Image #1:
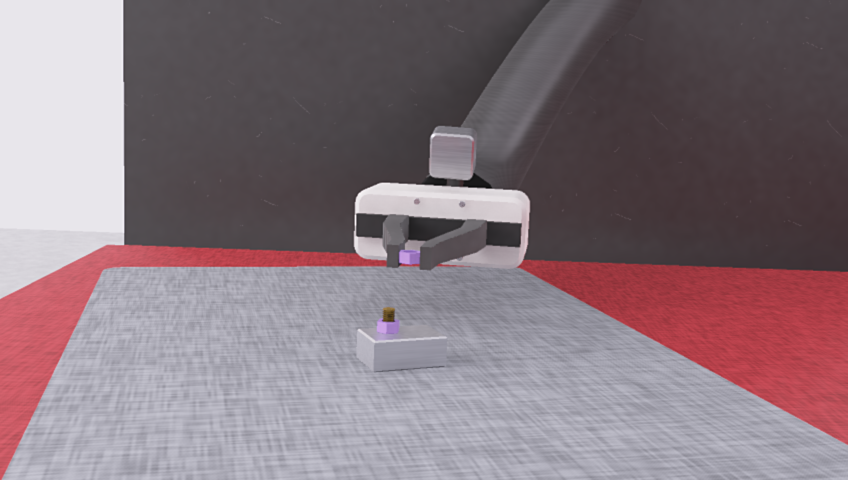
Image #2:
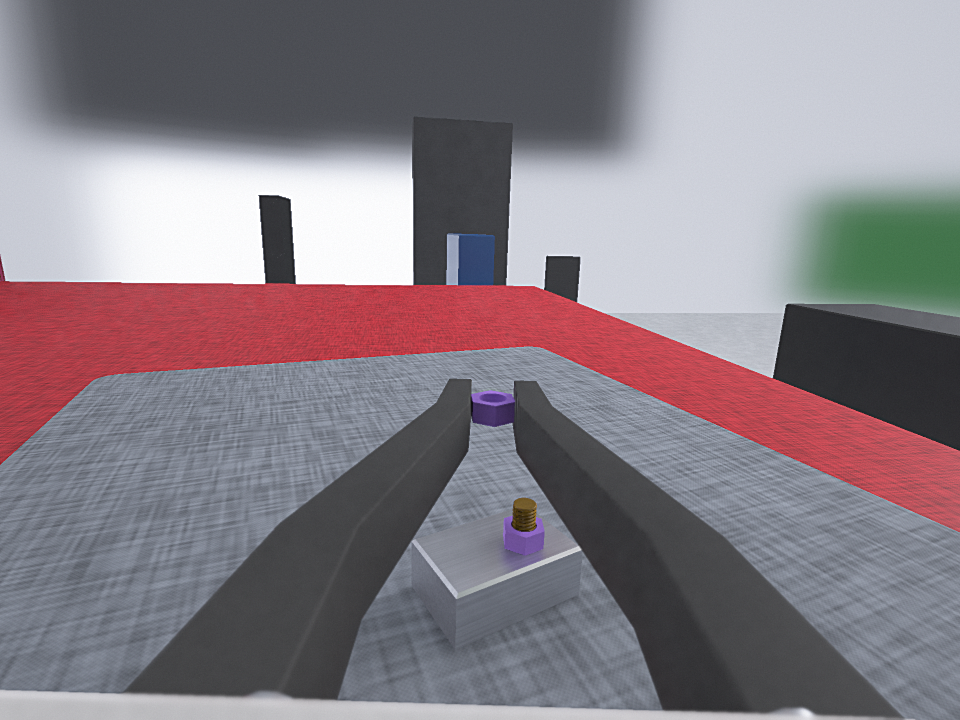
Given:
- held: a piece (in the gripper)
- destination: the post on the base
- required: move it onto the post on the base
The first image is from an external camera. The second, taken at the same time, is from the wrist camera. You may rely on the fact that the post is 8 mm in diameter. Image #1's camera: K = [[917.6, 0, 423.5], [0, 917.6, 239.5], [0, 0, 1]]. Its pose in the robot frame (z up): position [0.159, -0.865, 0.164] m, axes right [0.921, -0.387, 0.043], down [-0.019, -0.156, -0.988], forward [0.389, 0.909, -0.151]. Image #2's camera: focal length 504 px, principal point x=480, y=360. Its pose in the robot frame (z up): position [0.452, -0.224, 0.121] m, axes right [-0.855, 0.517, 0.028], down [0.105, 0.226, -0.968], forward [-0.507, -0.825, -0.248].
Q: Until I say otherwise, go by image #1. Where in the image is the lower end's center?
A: x=410, y=262
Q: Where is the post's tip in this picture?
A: x=389, y=308
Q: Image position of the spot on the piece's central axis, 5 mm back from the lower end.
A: x=410, y=254
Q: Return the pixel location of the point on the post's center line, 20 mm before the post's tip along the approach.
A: x=390, y=277
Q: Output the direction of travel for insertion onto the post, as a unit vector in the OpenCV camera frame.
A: [-0.04, 0.99, 0.15]
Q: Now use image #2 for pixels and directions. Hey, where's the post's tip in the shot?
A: x=525, y=503
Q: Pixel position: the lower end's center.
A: x=492, y=418
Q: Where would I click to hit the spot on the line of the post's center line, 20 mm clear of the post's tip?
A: x=528, y=446
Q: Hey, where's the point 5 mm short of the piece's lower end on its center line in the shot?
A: x=492, y=403
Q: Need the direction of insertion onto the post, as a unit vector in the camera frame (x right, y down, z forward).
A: [-0.03, 0.97, 0.25]
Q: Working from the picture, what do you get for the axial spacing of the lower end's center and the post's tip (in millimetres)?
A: 29.8 mm
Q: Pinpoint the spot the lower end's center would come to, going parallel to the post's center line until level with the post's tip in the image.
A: x=489, y=504
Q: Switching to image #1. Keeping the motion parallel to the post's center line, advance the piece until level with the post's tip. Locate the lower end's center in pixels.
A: x=408, y=309
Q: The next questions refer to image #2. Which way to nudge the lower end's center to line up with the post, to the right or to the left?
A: Right
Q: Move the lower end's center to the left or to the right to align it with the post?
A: Right
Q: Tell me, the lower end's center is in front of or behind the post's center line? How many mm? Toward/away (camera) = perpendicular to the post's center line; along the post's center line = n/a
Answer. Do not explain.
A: In front, 2.3 mm
